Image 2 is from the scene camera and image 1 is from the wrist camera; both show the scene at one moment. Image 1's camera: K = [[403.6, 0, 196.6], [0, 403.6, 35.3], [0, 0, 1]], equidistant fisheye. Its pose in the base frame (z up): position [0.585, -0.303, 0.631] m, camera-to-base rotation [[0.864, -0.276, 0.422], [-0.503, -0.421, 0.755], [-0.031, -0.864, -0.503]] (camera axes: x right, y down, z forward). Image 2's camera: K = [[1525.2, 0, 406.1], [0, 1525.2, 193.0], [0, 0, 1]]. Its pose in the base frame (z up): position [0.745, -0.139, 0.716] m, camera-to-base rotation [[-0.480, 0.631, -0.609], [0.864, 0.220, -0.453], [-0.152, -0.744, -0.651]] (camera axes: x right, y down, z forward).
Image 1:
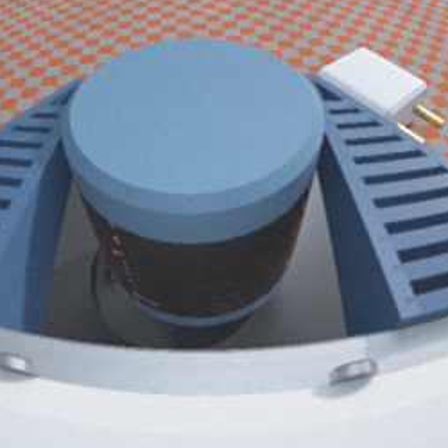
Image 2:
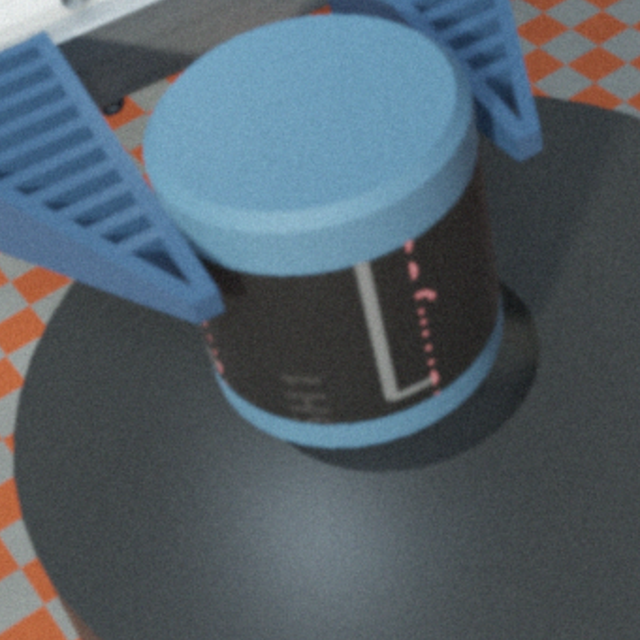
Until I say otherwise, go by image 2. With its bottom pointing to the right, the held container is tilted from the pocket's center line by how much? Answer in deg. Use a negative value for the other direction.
0

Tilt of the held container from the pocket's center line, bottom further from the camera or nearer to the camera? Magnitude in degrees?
Further, 1°

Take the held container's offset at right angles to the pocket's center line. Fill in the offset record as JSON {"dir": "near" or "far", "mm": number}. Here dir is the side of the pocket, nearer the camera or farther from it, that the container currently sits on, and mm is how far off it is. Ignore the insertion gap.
{"dir": "near", "mm": 4.7}

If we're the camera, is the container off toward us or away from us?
toward us
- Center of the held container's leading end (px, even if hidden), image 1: (199, 245)
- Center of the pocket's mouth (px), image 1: (176, 272)
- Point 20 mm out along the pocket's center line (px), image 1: (170, 237)
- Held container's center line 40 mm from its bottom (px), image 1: (193, 137)
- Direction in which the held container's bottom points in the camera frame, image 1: [0.03, 0.88, 0.48]
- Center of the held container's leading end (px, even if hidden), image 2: (359, 338)
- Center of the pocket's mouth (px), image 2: (397, 358)
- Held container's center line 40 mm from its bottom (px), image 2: (315, 157)
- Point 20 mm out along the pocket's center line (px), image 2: (378, 275)
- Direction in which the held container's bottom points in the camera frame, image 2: [0.14, 0.73, 0.67]
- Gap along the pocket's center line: 11.6 mm
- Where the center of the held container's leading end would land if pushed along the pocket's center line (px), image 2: (371, 385)
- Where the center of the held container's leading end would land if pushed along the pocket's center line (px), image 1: (200, 265)
